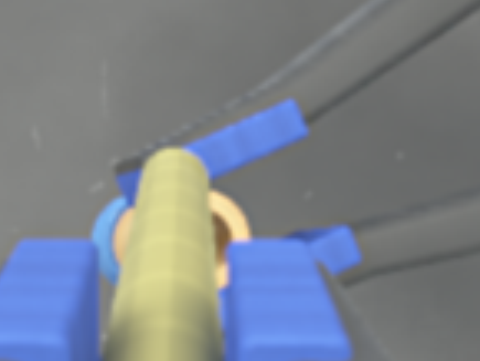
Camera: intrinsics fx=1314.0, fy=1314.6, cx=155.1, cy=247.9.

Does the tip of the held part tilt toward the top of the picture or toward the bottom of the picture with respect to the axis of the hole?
Up
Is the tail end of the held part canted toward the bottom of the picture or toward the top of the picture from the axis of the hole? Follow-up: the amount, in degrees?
13° down
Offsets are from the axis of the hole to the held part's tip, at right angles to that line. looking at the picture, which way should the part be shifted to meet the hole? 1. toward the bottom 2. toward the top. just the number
1
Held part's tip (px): (174, 182)
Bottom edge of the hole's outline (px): (200, 275)
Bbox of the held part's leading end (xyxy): [141, 148, 208, 215]
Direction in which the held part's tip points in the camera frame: [0.02, -0.21, 0.98]
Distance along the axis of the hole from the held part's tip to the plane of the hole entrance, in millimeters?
Can't tell exactly from nearly end-on: probably 0 to 16 mm. A look from the side would help.
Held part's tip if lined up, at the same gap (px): (220, 240)
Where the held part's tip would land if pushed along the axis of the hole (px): (157, 186)
